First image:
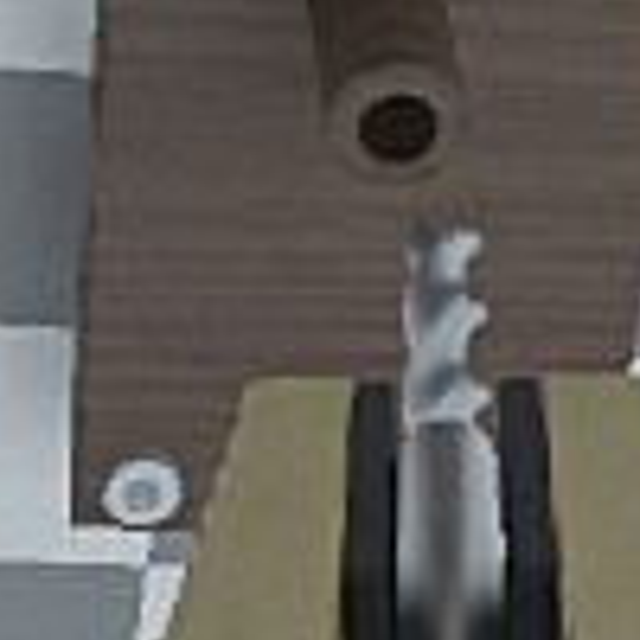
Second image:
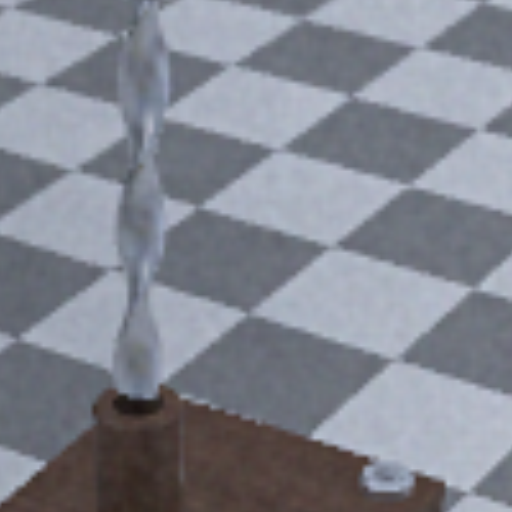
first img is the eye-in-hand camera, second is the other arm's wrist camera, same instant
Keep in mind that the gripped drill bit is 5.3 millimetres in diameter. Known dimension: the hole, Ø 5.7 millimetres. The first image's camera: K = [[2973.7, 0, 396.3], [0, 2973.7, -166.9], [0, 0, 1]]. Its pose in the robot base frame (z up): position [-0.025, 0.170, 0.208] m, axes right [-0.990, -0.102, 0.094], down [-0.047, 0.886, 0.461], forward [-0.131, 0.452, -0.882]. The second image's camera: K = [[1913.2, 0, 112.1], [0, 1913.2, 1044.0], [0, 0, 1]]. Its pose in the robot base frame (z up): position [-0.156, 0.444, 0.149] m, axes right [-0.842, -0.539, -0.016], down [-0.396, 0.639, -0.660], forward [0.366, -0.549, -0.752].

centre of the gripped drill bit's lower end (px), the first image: (444, 238)
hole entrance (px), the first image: (398, 129)
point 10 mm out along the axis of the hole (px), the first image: (412, 212)
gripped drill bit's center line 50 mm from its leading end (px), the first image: (449, 559)
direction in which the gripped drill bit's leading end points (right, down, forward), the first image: [0.01, -0.20, 0.98]
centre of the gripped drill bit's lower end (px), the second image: (136, 393)
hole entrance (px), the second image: (138, 402)
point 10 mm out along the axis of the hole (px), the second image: (137, 317)
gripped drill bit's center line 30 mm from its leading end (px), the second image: (144, 79)
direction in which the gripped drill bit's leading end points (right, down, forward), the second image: [-0.02, 0.85, 0.53]
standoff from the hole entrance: 5 mm
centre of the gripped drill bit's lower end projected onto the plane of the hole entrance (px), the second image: (136, 434)
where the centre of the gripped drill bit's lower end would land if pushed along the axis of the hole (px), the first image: (436, 197)

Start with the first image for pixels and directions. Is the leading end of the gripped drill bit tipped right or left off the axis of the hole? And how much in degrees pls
right, 3 deg

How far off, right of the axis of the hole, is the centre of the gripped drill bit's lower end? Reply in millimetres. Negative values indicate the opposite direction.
2

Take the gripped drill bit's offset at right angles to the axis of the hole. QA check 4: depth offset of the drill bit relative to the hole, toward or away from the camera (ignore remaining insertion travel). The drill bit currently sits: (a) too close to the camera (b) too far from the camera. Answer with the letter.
b

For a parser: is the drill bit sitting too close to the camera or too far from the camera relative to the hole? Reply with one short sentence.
It is too far from the camera.

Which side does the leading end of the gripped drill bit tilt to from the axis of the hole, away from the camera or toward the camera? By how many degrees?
away, 17 deg

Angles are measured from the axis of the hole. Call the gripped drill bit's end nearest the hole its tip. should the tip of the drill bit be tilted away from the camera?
no
